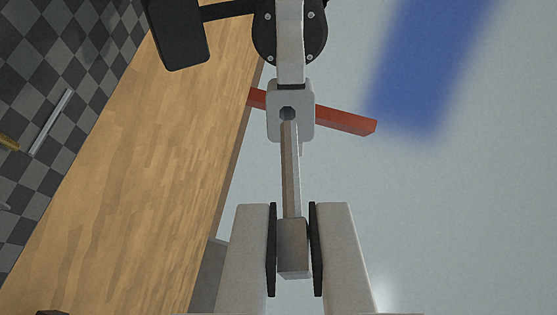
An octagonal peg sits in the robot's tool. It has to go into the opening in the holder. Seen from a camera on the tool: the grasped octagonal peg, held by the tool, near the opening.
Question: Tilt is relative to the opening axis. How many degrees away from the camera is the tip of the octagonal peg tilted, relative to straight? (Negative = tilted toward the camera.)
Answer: -31.1°
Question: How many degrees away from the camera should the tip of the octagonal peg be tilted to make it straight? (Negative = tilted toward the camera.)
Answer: 31.1°
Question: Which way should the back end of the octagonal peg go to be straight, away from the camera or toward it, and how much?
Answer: Toward the camera, 31.1 degrees.
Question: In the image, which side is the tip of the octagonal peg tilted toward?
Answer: Left
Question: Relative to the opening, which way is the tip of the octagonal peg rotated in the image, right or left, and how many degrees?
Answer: Left, 1.9 degrees
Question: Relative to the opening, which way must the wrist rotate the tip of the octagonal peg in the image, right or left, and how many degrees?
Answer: Right, 1.9 degrees
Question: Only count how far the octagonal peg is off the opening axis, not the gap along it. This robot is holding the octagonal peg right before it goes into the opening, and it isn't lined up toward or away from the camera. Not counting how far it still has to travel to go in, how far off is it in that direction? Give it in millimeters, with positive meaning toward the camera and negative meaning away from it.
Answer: +1.8 mm
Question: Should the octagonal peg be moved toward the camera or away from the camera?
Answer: away from the camera
